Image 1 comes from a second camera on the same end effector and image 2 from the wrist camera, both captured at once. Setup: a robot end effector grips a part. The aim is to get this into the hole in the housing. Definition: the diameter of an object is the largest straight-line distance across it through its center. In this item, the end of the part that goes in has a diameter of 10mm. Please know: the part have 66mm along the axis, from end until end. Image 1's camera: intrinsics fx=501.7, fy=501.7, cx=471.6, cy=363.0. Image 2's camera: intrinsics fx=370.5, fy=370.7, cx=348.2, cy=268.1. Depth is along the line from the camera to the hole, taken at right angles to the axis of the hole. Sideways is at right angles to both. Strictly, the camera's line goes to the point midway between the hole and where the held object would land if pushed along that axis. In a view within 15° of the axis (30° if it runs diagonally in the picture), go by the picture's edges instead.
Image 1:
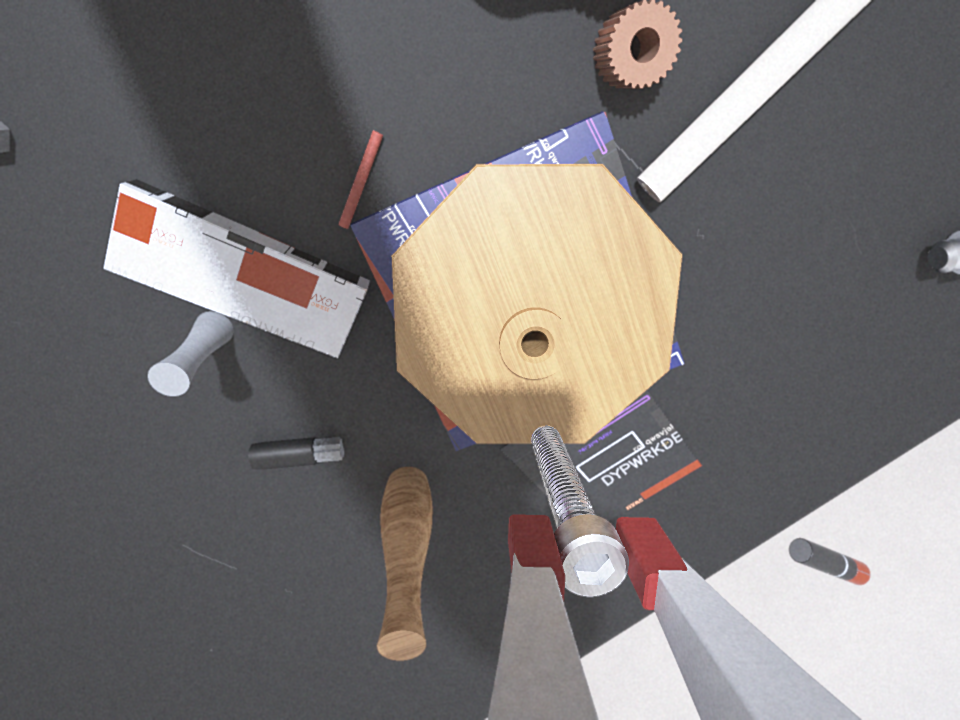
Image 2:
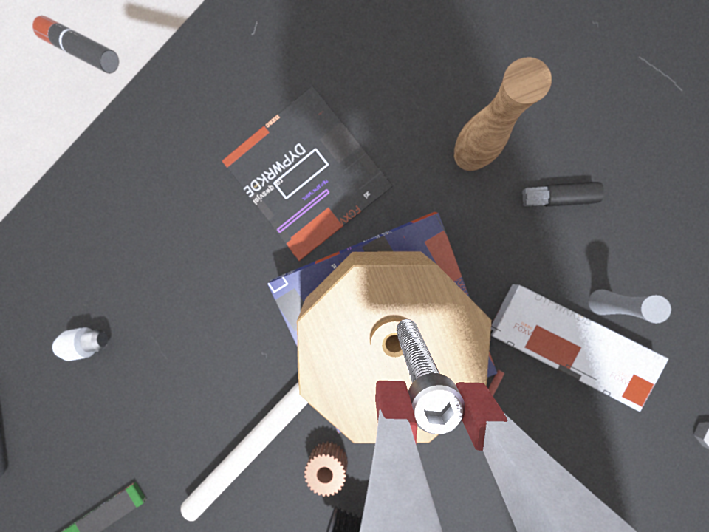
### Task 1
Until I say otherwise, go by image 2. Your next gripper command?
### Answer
Move the part 8.2 mm to the left and 21.8 mm away from the viewer. Then guide it straight in.
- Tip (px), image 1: (545, 438)
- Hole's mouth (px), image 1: (535, 345)
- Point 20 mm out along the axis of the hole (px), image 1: (542, 358)
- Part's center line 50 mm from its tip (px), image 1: (577, 525)
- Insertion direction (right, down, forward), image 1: [0.00, -0.28, 0.96]
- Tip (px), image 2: (406, 328)
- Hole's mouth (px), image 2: (395, 345)
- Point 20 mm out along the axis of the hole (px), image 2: (400, 360)
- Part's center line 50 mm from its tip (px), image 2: (428, 384)
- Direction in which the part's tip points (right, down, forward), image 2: [0.01, -0.20, 0.98]
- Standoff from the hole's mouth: 36.0 mm
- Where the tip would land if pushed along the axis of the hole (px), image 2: (396, 305)
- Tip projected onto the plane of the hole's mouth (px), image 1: (533, 400)
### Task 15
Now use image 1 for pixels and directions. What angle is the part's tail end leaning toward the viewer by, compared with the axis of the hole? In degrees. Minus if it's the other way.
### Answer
0
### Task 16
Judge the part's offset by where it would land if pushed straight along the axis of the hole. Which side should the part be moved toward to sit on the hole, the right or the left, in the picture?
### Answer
right
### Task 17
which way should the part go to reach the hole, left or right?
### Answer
right
